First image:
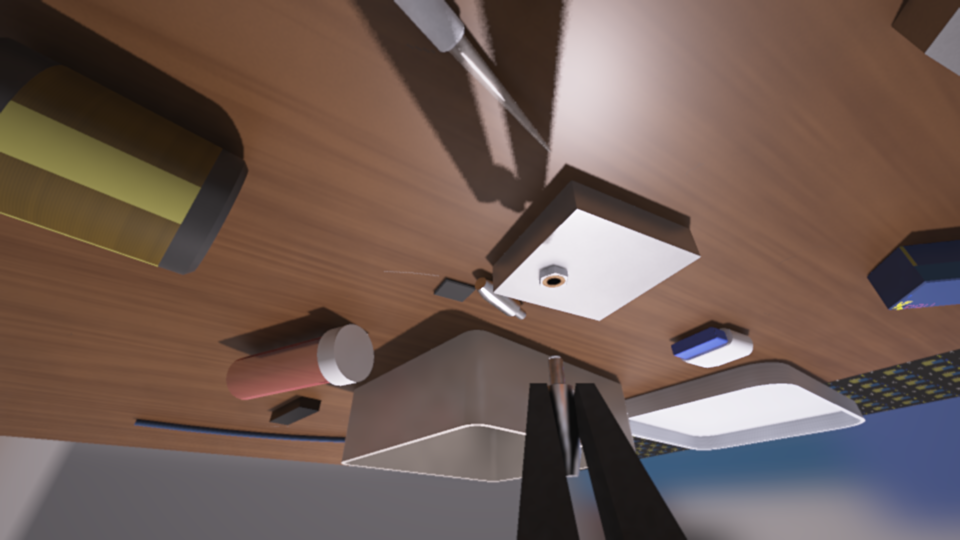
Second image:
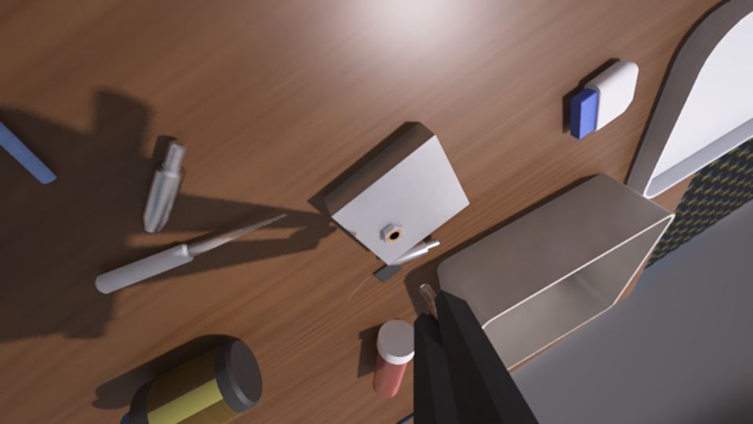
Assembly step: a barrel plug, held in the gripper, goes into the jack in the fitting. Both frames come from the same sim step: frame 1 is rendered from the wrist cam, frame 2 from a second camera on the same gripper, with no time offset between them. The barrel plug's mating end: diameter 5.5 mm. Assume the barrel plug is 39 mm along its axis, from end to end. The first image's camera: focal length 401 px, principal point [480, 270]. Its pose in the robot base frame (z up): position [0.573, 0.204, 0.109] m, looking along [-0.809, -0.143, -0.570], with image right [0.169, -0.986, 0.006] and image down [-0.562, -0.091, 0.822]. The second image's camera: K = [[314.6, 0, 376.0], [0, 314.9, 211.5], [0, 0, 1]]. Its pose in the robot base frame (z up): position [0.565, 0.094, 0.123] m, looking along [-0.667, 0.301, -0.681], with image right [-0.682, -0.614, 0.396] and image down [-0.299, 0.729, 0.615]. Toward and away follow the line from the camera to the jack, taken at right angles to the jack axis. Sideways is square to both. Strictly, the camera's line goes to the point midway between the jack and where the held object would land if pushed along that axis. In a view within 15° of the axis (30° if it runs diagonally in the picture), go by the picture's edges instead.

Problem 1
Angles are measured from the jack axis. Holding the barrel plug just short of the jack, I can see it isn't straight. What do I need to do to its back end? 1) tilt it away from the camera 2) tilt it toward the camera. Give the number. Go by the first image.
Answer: 2

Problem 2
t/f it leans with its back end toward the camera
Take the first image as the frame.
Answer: false

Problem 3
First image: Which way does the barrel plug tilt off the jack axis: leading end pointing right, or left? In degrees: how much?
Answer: 0 degrees

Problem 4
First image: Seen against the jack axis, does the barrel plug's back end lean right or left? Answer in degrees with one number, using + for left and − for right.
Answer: 0
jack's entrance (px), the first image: [553, 281]
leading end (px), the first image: [554, 357]
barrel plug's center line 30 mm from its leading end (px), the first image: [564, 444]
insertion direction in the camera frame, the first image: [-0.01, -0.82, 0.57]
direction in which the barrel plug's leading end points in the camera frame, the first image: [-0.02, -0.86, 0.50]
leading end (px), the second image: [423, 286]
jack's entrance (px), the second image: [394, 235]
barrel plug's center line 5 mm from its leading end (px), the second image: [429, 294]
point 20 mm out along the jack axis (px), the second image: [411, 262]
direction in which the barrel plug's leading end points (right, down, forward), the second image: [-0.46, -0.62, 0.64]
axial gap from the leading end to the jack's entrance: 32.9 mm
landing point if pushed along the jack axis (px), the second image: [393, 240]
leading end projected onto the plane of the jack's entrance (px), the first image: [545, 283]

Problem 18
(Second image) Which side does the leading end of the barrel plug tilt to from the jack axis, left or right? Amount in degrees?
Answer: left, 3 degrees
